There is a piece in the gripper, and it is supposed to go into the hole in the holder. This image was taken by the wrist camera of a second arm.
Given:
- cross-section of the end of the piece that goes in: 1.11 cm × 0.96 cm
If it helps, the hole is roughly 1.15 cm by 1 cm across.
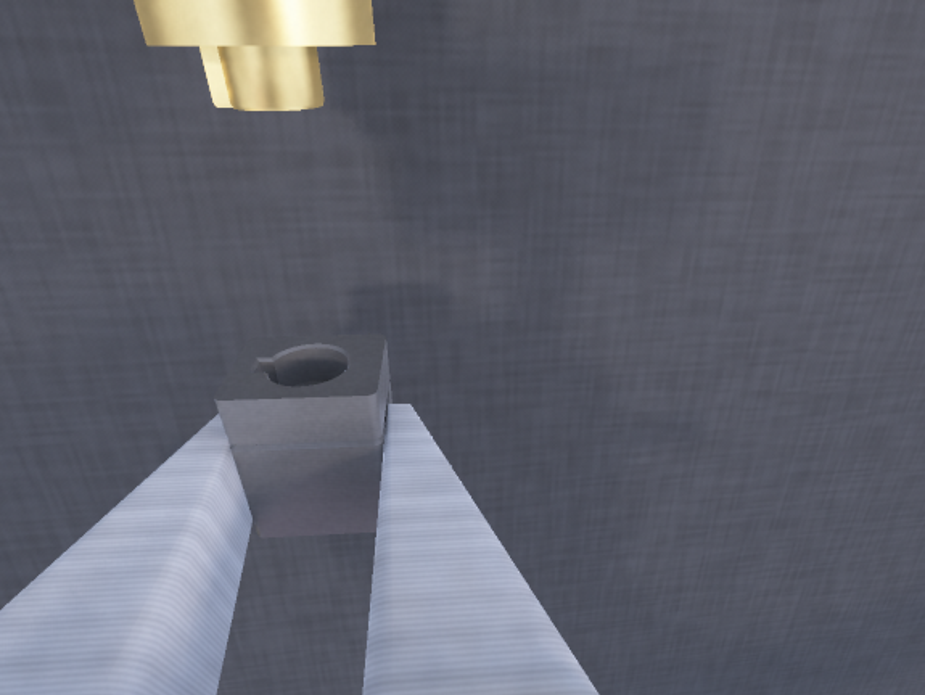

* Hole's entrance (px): (308, 363)
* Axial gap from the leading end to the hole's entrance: 28.8 mm
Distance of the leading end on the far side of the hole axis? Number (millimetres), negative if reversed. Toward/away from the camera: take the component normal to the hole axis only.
5.1
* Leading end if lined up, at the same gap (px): (259, 112)
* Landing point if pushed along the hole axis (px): (320, 343)
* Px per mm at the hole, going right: 8.2
